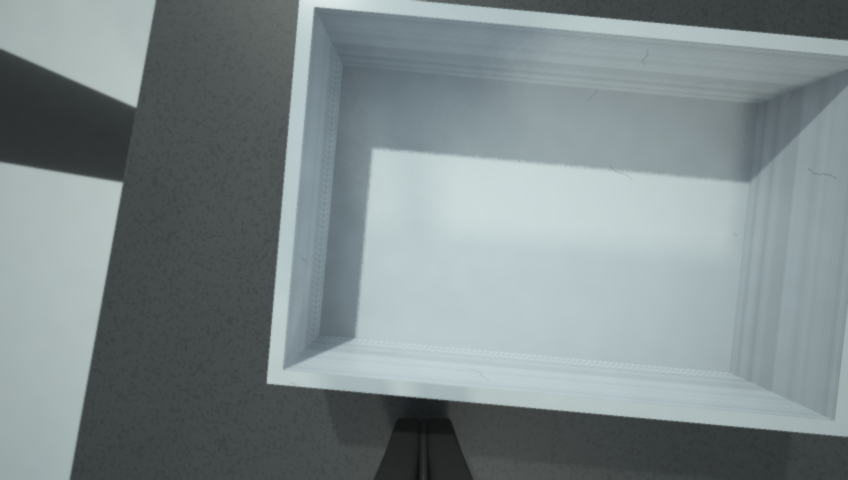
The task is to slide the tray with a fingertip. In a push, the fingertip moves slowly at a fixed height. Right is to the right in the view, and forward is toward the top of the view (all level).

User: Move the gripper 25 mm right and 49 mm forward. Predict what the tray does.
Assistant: It slides along with almost no turn.
